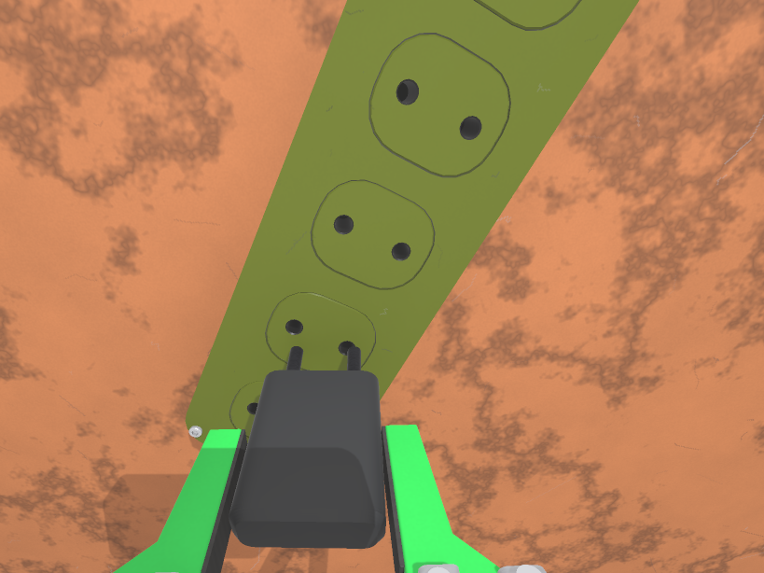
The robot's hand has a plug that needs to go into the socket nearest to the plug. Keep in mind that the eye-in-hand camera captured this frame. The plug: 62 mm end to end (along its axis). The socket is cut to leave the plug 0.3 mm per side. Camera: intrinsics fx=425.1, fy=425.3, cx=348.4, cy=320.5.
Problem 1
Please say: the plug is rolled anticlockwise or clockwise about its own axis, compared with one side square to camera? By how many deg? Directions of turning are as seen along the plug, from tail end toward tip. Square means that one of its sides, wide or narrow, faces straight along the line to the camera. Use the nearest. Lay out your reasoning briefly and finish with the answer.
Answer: Across its tip, its midline runs from (290, 350) to (360, 350)
Square to the camera, that would run from (290, 346) to (360, 353)
So it's rolled about 7° anticlockwise
So: 7° anticlockwise

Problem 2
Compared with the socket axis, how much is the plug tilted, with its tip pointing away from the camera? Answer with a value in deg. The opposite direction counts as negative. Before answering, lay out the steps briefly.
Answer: Tip at (325, 350)
50 mm back along its center line: (312, 485)
If it were straight, that would be at (319, 468)
The difference has a component of 19.3 px further from the camera
At about 3.05 px/mm, that's 19.3 / 3.05 = 6.3 mm
Its tail end leans asin(6.3 / 50) = 7° that way, so its tip points nearer to the camera
So: -7

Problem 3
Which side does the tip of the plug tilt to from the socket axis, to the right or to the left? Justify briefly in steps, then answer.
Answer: Tip at (325, 350)
50 mm back along its center line: (312, 485)
If it were straight, that would be at (319, 468)
The difference has a component of 6.9 px to the left
At about 4.33 px/mm, that's 6.9 / 4.33 = 1.6 mm
Its tail end leans asin(1.6 / 50) = 2° that way, so its tip points to the right
So: right

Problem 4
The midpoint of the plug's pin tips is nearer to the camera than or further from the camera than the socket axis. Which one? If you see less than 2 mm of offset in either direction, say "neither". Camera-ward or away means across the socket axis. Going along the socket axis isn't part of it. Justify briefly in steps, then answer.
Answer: Tip at (325, 350), socket at (321, 337)
Gap along the axis ≈ 1.8 mm
Pushed straight in, it lands at (325, 347)
Its miss has a component of 9.3 px further from the camera
Scale that way ≈ 2.57 px/mm
Offset = 9.3 / 2.57 = 3.6 mm
So: further

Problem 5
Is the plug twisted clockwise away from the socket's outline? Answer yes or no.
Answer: No

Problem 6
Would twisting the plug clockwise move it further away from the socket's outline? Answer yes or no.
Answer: No
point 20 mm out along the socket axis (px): (318, 373)
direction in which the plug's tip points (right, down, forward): [0.02, -0.58, 0.81]
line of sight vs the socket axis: 31°
